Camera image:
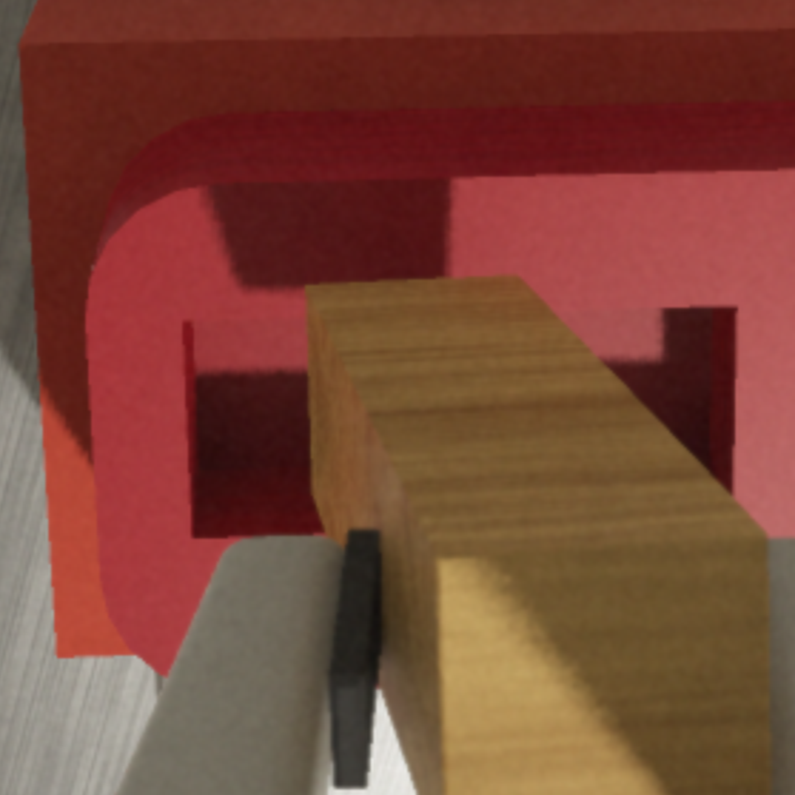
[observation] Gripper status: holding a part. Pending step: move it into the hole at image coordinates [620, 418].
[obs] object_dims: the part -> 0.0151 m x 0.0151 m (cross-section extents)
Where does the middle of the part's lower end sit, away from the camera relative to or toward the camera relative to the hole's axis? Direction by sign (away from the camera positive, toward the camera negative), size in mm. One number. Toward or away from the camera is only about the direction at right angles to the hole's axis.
-11.1
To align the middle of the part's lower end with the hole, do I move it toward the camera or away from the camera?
away
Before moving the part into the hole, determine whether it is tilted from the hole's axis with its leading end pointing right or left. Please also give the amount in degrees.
7° left
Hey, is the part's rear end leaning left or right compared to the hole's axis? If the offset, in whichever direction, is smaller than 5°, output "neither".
right
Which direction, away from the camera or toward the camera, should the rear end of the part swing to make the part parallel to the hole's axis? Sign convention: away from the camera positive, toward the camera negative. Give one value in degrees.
+8
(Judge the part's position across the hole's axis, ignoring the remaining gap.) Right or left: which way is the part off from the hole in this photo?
It's off to the left.
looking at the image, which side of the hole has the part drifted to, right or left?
left
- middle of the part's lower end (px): [415, 384]
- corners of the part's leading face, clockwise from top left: [305, 284], [517, 274], [522, 481], [312, 494]
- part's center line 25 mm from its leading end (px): [462, 464]
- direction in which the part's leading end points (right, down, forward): [-0.17, -0.14, 0.97]
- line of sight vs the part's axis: 13°
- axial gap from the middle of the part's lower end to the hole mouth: 13.5 mm
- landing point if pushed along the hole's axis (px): [409, 319]
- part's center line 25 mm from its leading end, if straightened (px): [427, 528]
